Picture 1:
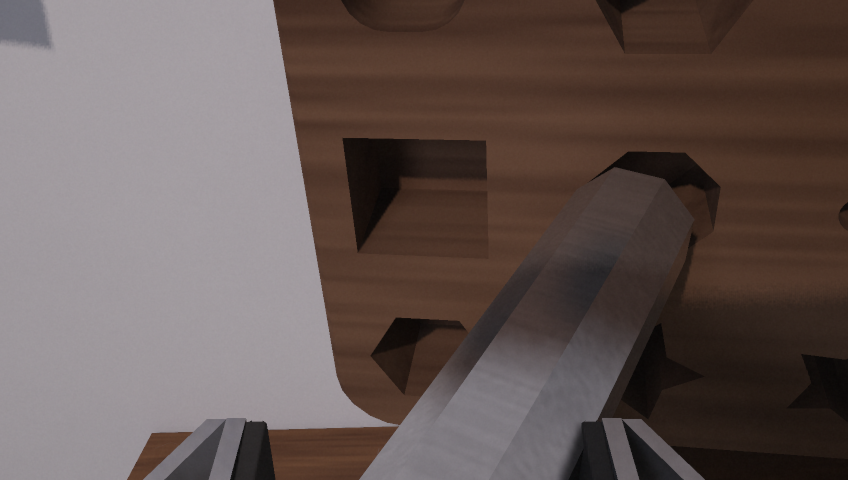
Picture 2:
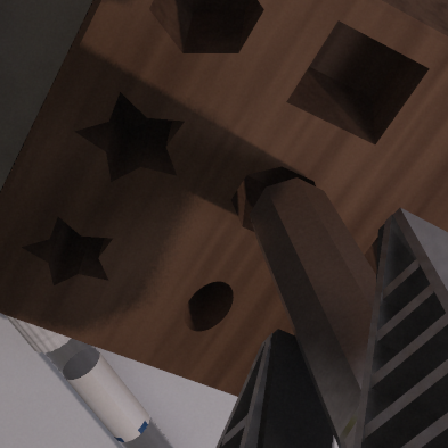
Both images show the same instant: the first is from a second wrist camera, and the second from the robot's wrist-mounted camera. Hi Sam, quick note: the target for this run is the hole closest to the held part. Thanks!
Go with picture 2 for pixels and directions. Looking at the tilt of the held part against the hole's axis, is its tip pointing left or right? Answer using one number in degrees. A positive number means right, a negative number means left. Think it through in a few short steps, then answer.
Tip at (290, 215)
30 mm back along its center line: (329, 292)
If it were straight, that would be at (284, 337)
The difference has a component of 41.1 px right
At about 6.85 px/mm, that's 41.1 / 6.85 = 6.0 mm
Its back end leans asin(6.0 / 30) = 12° that way, so its tip points left
Final answer: -12
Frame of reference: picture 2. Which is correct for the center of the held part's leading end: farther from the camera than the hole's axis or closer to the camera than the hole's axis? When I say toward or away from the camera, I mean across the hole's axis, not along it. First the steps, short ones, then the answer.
Picture 2: tip at (290, 215), hole at (277, 204)
Picture 1: tip at (631, 222), hole at (650, 207)
Let g be the gap along the axis, d the offset away from picture 2's camera, and s the offset to the right in picture 2
s ≈ 2.3 mm
In picture 2 it looks 1.8 mm out along the axis: 0.6 g + 0.8 d - 0.01 s = 1.8
In picture 1 it looks 1.5 mm out along the axis: 0.56 g - 0.22 d - 0.8 s = 1.5
Solving: g = 5.3 mm, d = -1.7 mm
Final answer: Closer
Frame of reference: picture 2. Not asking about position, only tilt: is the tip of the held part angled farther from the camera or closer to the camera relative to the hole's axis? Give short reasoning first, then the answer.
Tip at (290, 215)
30 mm back along its center line: (329, 292)
If it were straight, that would be at (284, 337)
The difference has a component of 39.0 px closer to the camera
At about 5.03 px/mm, that's 39.0 / 5.03 = 7.8 mm
Its back end leans asin(7.8 / 30) = 15° that way, so its tip points farther from the camera
Final answer: Farther
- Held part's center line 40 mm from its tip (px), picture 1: (488, 461)
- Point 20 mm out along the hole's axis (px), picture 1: (662, 317)
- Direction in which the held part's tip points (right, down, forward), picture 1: [0.46, -0.48, 0.74]
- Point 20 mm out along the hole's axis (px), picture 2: (272, 277)
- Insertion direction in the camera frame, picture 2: [-0.08, -0.57, 0.82]
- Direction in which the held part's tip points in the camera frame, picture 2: [-0.30, -0.34, 0.89]
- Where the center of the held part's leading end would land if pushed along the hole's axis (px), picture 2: (291, 197)
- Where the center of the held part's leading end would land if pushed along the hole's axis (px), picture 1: (629, 197)
